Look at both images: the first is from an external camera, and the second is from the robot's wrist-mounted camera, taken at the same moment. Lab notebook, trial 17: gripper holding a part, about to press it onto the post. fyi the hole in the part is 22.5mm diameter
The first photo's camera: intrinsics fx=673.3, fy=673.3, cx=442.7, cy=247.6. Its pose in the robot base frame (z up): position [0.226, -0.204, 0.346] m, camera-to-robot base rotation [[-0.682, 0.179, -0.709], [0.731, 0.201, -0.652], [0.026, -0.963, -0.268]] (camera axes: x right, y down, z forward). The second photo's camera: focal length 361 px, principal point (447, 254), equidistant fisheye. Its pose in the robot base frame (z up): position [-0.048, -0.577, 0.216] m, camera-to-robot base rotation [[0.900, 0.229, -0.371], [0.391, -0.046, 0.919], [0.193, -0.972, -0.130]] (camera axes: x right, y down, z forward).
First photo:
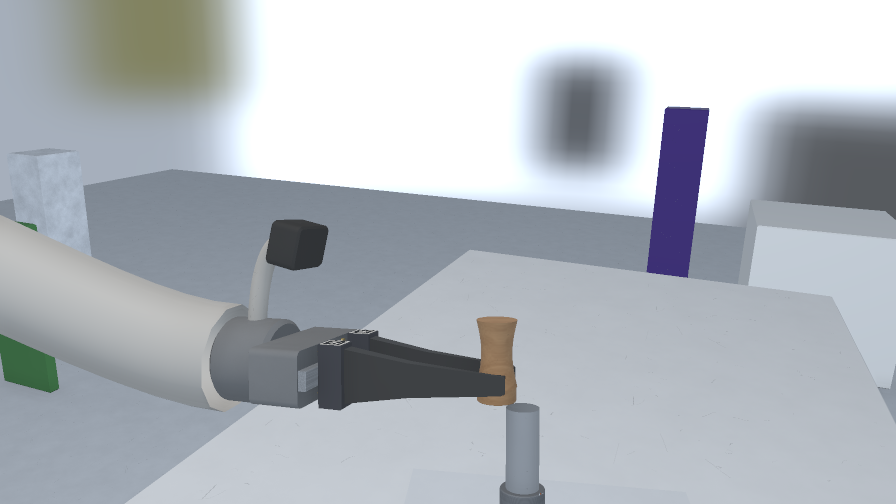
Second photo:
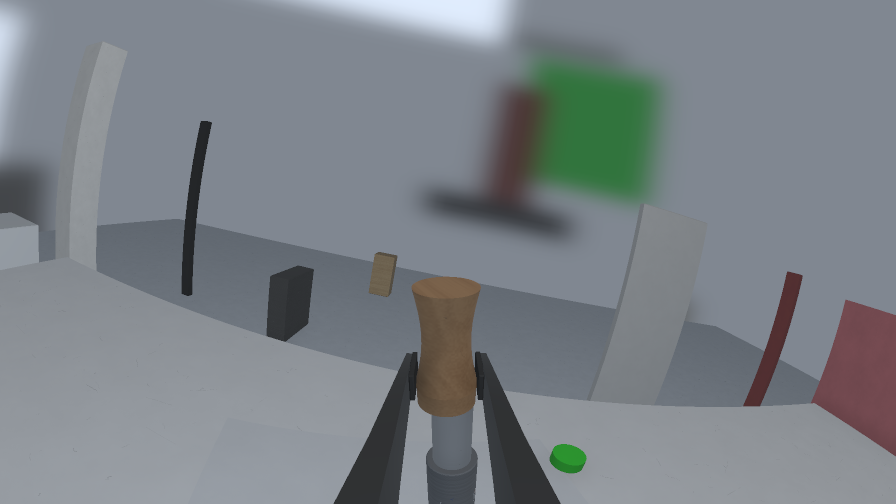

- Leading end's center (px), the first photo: (496, 400)
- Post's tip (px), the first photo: (522, 407)
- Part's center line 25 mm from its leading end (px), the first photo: (496, 362)
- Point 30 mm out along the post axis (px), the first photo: (523, 360)
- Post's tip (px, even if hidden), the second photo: (452, 382)
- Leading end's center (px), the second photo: (446, 399)
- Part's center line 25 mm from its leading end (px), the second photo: (446, 350)
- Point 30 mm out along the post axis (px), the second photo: (452, 326)
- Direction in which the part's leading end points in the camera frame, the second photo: [0.00, 0.97, 0.23]
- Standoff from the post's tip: 2.3 mm
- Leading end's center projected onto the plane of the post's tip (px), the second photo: (446, 404)
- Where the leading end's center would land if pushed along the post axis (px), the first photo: (496, 403)

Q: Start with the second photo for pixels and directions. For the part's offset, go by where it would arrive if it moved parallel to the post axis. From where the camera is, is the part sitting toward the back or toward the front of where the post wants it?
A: front

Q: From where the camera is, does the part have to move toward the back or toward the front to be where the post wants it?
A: back

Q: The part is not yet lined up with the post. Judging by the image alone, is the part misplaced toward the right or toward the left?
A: Toward the left

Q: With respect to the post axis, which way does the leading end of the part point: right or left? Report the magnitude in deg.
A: 0 degrees
